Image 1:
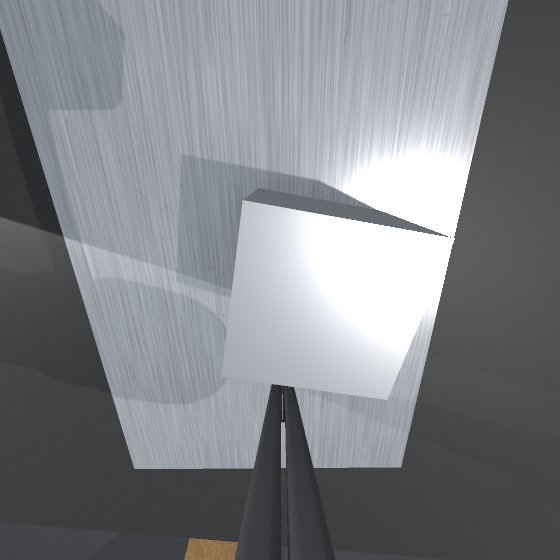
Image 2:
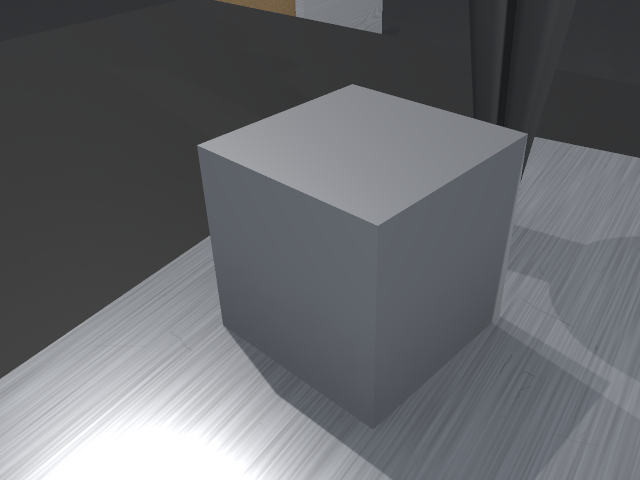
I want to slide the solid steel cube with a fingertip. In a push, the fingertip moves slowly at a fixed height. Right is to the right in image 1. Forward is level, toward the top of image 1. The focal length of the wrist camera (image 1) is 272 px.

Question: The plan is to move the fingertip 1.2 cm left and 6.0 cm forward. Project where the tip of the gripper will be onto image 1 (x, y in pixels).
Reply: (260, 297)

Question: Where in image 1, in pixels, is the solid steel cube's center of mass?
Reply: (314, 279)

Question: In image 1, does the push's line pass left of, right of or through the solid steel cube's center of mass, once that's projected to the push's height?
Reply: Left of it

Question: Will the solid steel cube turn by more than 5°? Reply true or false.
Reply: true

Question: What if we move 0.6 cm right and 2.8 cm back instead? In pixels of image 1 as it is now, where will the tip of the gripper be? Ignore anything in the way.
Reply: (290, 417)

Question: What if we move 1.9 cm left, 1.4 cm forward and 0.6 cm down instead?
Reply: (252, 360)
